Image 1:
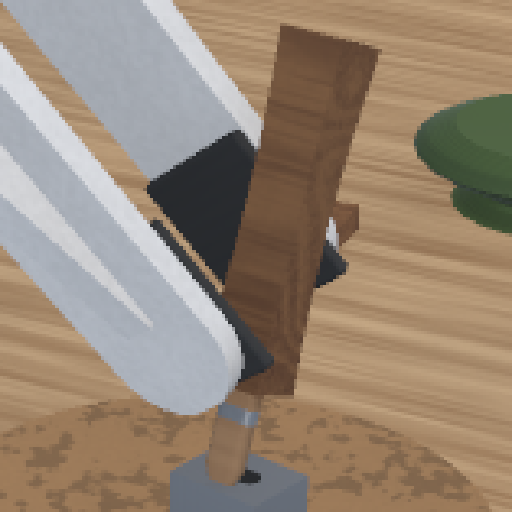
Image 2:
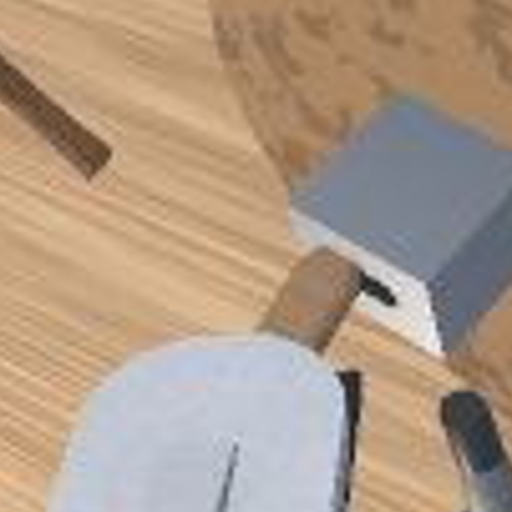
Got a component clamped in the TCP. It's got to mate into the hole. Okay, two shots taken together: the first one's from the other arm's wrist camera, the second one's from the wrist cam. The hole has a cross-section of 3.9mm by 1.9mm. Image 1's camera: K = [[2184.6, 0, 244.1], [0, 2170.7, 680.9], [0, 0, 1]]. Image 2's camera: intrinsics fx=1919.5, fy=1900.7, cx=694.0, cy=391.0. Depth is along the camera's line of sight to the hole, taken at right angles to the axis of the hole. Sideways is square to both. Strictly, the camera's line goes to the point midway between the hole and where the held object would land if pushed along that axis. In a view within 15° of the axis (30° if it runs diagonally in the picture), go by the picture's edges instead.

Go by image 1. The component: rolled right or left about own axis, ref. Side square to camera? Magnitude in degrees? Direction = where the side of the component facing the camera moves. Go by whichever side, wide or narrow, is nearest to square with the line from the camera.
Can't tell exactly from this view: somewhere between 64.0 deg left and 30.0 deg left. I'd look again from closer, or from another side.
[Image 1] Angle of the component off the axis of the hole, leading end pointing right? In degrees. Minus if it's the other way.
-12.0
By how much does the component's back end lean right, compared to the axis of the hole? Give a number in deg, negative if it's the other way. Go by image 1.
12.0
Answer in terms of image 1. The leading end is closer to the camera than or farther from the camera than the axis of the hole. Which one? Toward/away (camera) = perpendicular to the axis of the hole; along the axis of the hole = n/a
Closer
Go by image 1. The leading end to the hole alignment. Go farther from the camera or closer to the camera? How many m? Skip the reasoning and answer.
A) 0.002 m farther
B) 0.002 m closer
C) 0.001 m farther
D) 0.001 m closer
A
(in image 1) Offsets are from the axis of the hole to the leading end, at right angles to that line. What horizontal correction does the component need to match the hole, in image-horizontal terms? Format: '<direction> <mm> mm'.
right 1 mm
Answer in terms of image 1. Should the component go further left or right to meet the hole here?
right
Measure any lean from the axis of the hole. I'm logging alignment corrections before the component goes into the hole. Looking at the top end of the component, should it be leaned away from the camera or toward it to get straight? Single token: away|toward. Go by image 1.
toward
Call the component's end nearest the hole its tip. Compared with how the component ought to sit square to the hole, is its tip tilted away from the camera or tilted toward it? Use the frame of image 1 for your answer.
Toward it
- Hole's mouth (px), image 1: [239, 473]
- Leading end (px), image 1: [221, 481]
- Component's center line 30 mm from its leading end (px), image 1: [314, 106]
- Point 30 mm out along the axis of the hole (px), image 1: [250, 114]
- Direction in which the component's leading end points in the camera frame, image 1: [-0.24, 0.93, 0.28]
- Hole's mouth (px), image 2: [366, 283]
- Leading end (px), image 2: [342, 255]
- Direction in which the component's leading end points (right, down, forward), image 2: [0.50, -0.86, 0.09]
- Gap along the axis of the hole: 0.001 m
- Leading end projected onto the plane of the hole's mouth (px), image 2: [349, 247]
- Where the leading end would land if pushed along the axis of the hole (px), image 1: [221, 487]
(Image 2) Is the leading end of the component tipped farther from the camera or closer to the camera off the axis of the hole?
Closer
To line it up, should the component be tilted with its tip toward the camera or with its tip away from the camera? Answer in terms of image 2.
Tilt it 17.6° with its tip away from the camera.
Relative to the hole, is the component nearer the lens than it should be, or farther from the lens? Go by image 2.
Nearer
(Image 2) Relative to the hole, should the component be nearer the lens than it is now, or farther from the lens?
Farther
